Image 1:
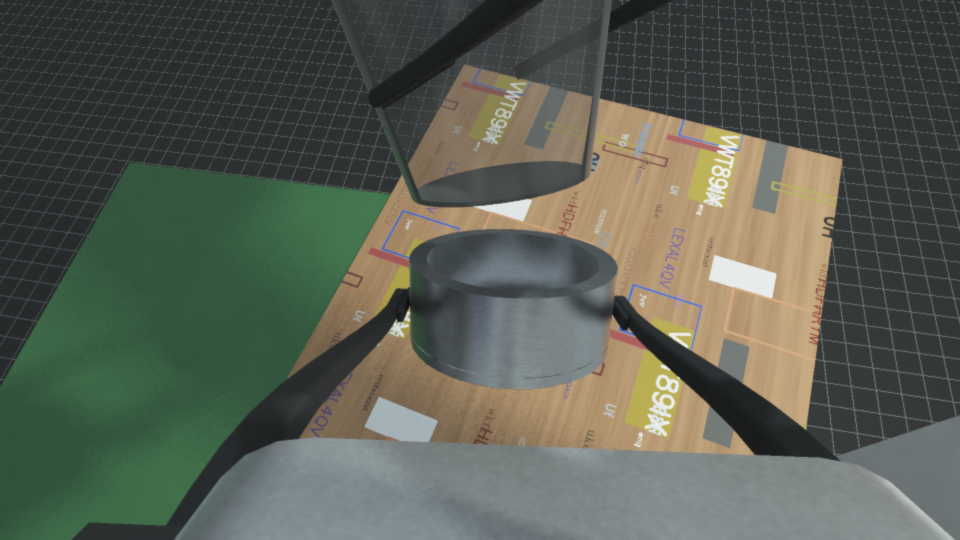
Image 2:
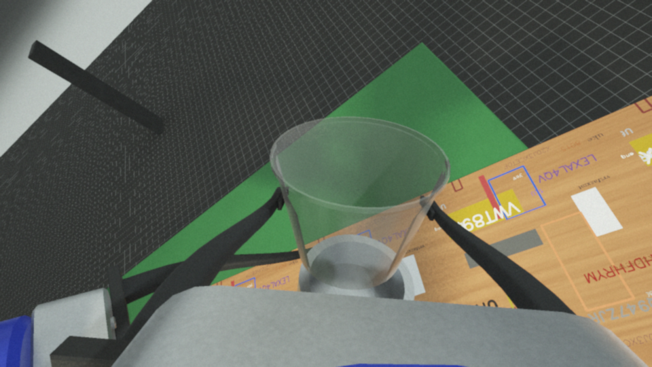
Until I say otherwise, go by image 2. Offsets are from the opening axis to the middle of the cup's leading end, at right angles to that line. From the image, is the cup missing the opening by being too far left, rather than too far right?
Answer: Yes
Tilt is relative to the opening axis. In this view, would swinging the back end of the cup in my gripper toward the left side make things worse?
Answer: Yes
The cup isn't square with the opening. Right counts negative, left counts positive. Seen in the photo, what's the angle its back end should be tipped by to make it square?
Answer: -7°
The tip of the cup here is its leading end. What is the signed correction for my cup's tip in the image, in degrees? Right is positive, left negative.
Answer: -7°
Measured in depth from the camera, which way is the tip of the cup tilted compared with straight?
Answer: Toward the camera
